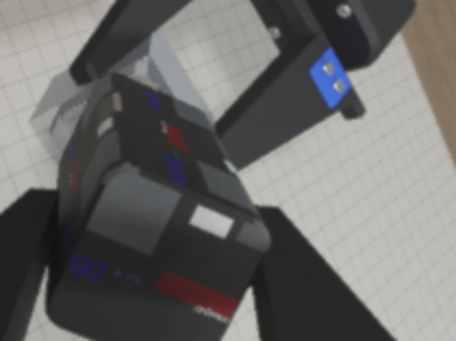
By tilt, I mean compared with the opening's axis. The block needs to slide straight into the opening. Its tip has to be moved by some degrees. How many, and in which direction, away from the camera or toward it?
4 degrees, toward the camera.
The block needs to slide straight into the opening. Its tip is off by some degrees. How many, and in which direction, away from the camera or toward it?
4 degrees, away from the camera.
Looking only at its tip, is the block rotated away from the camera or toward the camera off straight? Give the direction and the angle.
Away from the camera, 4°
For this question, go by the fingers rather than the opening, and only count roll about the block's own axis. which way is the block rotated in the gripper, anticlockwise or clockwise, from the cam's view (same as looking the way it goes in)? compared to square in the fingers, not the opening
clockwise
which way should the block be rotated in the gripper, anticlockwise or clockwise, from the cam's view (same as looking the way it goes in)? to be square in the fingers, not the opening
anticlockwise
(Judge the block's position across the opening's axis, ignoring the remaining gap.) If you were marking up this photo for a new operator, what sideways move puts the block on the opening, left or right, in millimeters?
Left, 2.5 mm
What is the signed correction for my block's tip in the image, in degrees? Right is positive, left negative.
6°
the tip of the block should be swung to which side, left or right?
right
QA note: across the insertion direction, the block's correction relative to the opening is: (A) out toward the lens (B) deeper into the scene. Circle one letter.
B
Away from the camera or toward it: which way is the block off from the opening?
toward
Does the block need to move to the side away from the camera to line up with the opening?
Yes
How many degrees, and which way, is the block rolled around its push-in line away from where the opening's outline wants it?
34° counterclockwise.
